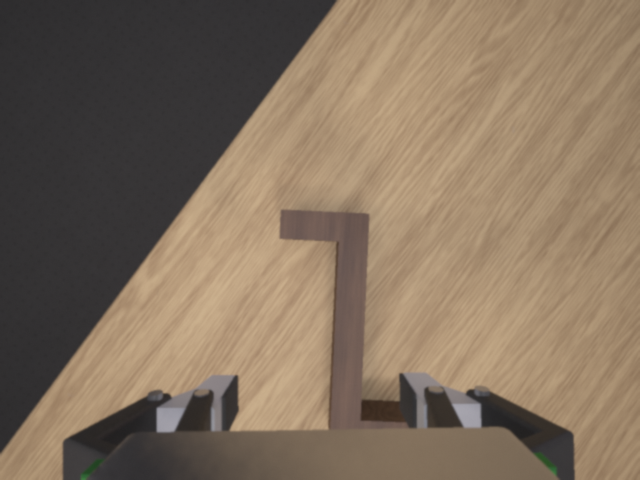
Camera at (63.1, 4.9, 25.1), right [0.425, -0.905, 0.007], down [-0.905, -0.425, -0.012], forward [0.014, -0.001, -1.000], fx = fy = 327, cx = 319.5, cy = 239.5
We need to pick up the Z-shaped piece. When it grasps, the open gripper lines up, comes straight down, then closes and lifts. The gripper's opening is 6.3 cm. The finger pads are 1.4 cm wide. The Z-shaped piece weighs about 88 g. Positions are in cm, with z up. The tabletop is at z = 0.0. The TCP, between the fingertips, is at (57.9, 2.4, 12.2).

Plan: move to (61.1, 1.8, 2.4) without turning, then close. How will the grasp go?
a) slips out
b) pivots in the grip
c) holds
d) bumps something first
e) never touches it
c

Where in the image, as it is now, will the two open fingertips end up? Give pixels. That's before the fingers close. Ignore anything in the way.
(301, 289) and (391, 288)

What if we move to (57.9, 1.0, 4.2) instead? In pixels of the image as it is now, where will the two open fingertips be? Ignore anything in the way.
(289, 345) and (388, 344)

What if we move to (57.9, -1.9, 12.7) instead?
(338, 447) and (504, 444)
